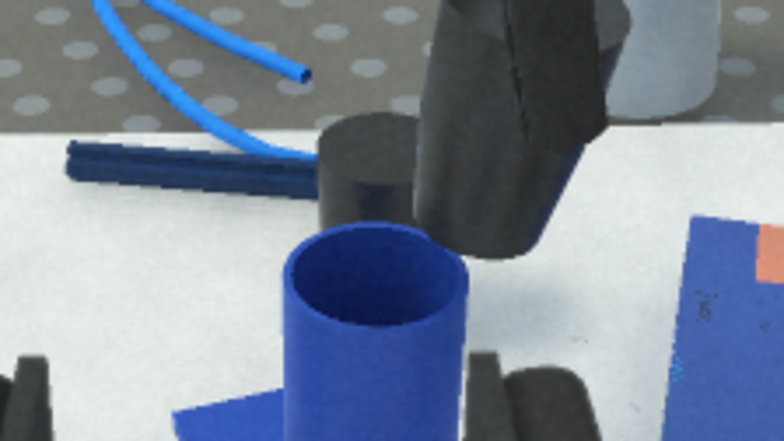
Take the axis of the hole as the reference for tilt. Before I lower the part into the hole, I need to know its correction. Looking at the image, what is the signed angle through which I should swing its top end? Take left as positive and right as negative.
9°
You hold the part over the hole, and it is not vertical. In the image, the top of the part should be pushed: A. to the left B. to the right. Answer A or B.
A
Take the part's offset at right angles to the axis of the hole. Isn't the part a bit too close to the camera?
No
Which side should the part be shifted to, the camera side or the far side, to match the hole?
The camera side, 3.4 mm.
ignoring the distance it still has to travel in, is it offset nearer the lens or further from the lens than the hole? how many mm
further from the lens, 3.4 mm
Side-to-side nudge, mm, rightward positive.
-13.8 mm
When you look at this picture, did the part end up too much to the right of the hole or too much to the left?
right
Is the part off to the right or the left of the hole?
It's off to the right.
